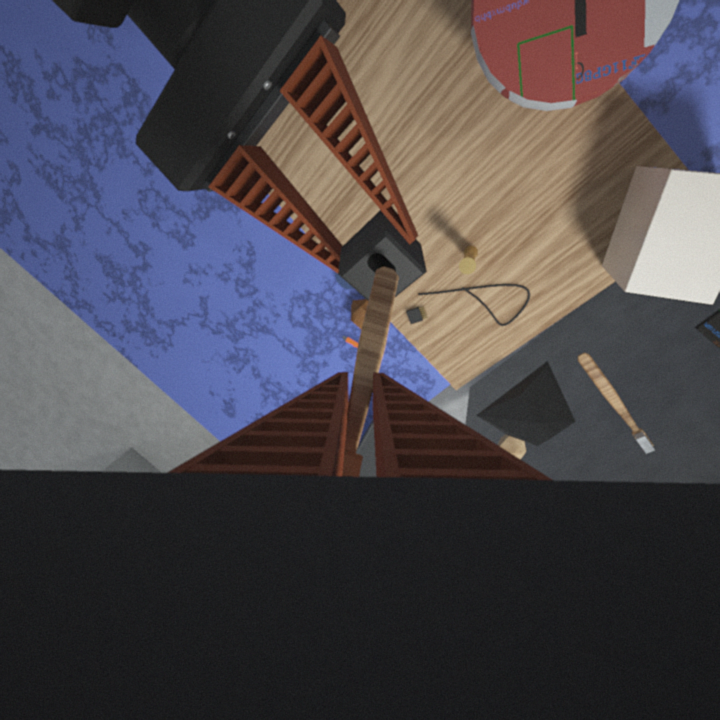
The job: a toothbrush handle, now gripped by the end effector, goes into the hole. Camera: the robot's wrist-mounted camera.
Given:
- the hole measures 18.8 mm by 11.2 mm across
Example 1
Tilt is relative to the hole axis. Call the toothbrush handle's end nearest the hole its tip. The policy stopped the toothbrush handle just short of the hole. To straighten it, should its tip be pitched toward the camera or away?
Its tip should be pitched away from the camera.

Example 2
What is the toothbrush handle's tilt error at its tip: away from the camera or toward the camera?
The tip is off by 8° toward the camera.

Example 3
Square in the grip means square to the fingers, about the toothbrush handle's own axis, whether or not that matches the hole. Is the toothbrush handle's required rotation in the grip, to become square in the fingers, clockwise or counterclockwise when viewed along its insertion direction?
Counterclockwise

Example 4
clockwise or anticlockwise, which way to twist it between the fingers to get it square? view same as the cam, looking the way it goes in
anticlockwise

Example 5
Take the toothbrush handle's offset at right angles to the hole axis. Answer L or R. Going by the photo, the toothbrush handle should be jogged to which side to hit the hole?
L

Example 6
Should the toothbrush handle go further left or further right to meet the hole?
left

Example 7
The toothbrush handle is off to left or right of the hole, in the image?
Right

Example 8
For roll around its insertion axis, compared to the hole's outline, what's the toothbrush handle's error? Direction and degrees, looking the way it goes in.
Counterclockwise 29°

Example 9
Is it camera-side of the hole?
Yes.

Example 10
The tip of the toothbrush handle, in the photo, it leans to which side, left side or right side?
right

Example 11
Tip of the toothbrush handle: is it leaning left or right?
Right.
